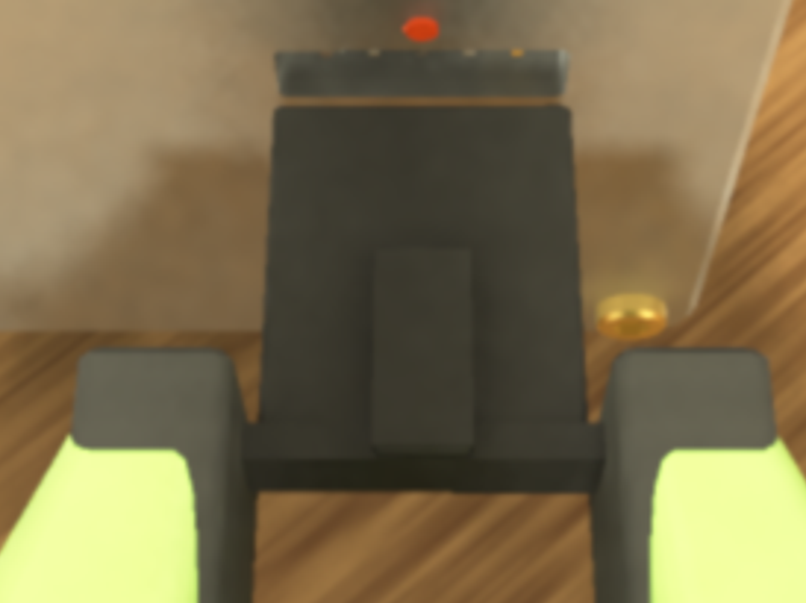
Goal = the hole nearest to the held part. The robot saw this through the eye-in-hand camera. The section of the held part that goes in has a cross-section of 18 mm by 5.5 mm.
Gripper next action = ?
It's lined up and straight, so slide it straight in.

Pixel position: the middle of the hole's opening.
(421, 74)

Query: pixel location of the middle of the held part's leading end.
(422, 124)

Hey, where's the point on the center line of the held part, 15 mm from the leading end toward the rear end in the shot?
(422, 357)

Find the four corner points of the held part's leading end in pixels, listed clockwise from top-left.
(272, 103), (571, 102), (565, 145), (278, 146)

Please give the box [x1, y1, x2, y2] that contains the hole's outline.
[272, 50, 571, 97]

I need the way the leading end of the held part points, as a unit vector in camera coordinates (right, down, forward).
[0.01, -0.83, 0.56]

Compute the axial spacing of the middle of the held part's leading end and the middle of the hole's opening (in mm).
3.6

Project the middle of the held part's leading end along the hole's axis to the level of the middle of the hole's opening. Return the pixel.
(421, 74)

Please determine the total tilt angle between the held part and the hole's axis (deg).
0.0
